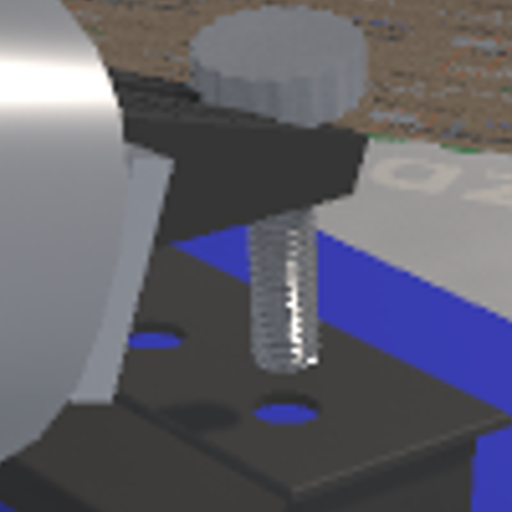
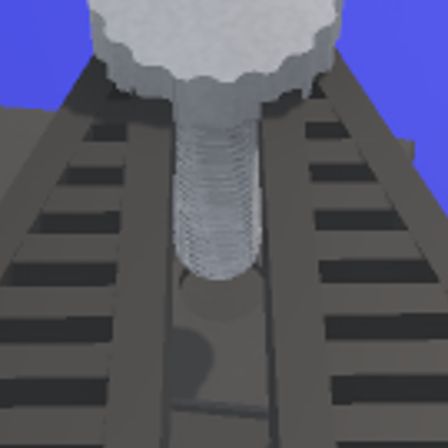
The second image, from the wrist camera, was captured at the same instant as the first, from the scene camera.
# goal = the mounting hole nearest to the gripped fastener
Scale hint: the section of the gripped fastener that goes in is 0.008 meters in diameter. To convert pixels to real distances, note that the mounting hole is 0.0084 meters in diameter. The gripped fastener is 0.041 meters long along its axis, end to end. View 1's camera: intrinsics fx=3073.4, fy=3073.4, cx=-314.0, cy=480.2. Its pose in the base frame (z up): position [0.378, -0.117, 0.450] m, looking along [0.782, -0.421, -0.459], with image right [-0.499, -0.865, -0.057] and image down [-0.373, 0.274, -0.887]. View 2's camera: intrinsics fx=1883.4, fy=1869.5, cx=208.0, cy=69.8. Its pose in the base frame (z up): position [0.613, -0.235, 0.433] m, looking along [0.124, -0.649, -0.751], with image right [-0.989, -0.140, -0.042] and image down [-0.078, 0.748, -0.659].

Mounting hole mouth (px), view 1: (285, 407)
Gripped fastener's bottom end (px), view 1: (285, 355)
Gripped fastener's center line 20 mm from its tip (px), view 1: (281, 207)
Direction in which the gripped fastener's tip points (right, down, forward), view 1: [0.13, 0.83, 0.54]
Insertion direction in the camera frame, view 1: [0.06, 0.89, 0.46]
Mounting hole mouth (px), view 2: (222, 284)
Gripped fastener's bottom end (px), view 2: (217, 244)
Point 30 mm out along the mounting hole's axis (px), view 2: (209, 78)
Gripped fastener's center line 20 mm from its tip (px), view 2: (216, 127)
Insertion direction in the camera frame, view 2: [0.04, 0.66, 0.75]
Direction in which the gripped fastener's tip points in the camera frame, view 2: [0.01, 0.57, 0.82]
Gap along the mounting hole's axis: 6.7 mm
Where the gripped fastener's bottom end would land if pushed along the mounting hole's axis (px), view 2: (220, 285)
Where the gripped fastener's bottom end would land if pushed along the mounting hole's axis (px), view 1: (283, 407)
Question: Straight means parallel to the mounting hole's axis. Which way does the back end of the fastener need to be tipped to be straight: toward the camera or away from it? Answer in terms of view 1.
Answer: The back end needs to be tipped away from the camera.
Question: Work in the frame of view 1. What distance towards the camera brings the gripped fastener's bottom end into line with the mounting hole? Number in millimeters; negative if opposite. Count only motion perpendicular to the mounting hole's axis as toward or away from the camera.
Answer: 0.1
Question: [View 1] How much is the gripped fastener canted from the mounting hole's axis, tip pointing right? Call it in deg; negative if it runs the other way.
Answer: 3
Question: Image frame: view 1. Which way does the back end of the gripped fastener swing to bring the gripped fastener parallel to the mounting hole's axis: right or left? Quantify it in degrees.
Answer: 3 degrees right
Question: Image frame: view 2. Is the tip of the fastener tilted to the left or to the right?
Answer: The tip is tilted to the left.
